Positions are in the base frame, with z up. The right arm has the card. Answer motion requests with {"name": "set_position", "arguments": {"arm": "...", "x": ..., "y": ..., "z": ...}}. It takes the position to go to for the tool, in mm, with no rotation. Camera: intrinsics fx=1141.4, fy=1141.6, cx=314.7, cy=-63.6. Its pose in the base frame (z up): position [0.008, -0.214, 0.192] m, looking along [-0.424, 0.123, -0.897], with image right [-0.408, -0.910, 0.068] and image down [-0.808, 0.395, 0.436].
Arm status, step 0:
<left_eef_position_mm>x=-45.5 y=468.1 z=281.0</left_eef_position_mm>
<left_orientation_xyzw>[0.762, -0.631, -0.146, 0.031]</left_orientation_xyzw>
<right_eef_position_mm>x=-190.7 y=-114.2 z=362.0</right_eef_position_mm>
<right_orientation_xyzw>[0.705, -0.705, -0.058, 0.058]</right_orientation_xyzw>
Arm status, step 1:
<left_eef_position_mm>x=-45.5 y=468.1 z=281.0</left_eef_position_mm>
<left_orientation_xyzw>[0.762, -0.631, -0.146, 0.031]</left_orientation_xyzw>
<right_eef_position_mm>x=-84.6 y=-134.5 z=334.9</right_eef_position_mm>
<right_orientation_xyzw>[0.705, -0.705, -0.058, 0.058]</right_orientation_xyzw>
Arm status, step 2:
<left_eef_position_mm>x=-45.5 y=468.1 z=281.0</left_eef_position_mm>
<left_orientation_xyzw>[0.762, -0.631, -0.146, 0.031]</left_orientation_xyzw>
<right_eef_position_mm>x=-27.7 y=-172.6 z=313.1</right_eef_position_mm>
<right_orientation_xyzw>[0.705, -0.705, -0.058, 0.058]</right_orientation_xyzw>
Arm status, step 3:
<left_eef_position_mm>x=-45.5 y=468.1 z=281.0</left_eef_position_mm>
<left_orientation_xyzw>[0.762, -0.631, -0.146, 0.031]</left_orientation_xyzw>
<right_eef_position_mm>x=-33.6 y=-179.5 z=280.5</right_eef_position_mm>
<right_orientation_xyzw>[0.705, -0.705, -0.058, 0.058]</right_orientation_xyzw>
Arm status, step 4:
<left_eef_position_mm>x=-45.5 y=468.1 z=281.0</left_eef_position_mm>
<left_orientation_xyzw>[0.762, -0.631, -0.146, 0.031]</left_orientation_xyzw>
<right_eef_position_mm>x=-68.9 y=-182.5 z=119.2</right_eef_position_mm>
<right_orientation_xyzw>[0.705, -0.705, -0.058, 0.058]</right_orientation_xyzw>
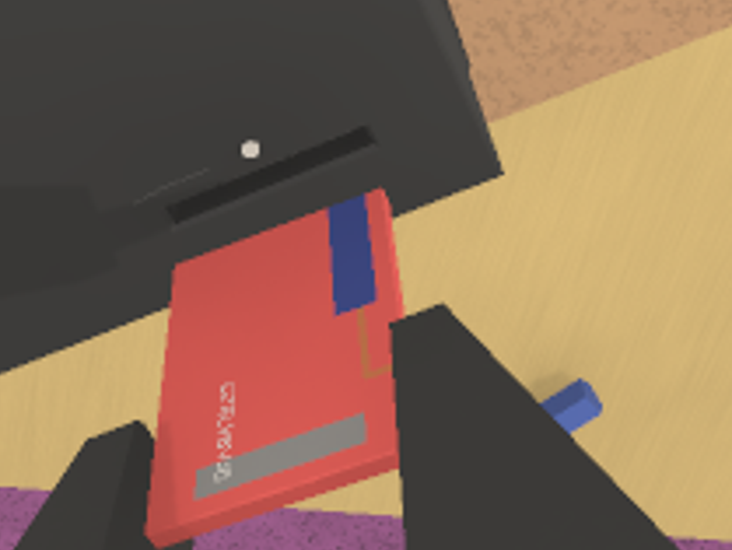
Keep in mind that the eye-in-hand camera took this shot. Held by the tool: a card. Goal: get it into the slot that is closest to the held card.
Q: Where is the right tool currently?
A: x=-68.9 y=-182.5 z=119.2

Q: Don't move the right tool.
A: {"name": "set_position", "arguments": {"arm": "right", "x": -68.9, "y": -182.5, "z": 119.2}}
